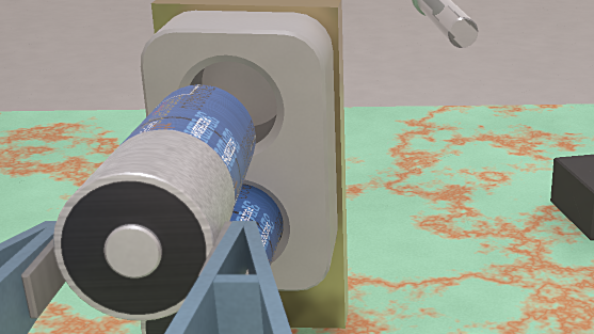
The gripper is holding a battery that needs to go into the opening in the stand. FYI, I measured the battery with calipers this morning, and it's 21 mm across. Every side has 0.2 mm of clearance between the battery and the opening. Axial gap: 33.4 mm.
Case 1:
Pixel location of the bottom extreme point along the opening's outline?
(234, 151)

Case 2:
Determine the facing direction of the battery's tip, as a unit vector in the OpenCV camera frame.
[-0.10, -0.33, 0.94]

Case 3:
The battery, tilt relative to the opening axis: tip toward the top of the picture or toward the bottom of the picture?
Down

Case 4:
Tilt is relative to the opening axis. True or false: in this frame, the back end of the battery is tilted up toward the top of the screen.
True

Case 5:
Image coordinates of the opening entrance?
(230, 108)

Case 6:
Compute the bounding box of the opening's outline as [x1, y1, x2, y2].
[184, 63, 275, 150]

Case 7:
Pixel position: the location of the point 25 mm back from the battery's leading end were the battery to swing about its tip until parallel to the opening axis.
(172, 182)

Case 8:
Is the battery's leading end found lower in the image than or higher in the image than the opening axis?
Higher

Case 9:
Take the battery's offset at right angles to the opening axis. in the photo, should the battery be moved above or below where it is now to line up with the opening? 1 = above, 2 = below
2

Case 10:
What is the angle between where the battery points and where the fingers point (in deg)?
8.2

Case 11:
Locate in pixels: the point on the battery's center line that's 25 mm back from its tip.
(184, 166)

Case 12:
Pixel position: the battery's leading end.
(203, 136)

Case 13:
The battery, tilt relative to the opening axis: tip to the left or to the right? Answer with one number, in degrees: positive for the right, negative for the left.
-5.5

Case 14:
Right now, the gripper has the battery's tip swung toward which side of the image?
Left

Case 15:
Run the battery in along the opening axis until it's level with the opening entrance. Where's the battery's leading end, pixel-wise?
(234, 89)
